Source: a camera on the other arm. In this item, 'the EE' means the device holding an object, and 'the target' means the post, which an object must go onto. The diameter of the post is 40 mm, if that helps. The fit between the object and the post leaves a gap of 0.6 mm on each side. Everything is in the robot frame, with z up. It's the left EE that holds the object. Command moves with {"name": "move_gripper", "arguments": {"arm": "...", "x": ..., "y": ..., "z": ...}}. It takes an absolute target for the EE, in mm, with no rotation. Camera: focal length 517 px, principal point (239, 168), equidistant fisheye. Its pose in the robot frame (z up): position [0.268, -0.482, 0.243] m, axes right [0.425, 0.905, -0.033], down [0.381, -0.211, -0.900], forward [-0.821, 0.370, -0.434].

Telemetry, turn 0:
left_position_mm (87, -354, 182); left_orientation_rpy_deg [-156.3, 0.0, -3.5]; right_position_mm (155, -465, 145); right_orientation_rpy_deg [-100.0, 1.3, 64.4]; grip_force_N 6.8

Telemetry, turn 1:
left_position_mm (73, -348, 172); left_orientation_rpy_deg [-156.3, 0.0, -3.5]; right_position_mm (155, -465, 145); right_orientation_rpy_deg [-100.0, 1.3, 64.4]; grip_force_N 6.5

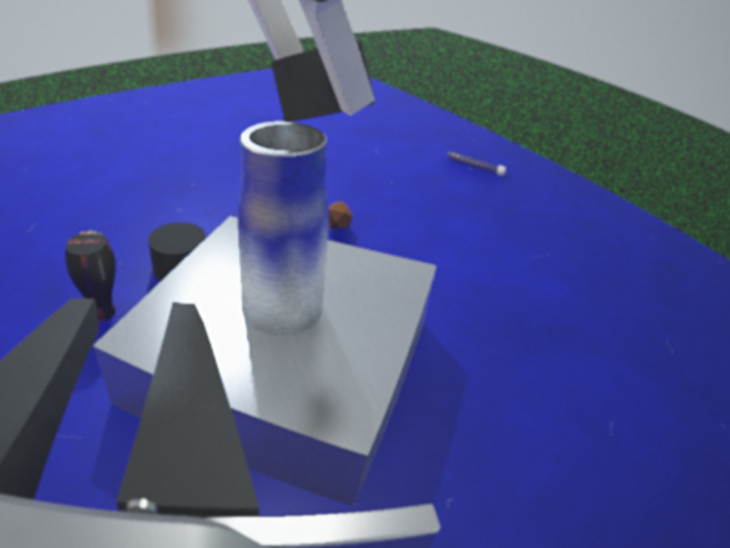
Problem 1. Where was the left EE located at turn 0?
(87, -354, 182)
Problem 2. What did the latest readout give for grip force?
6.5 N
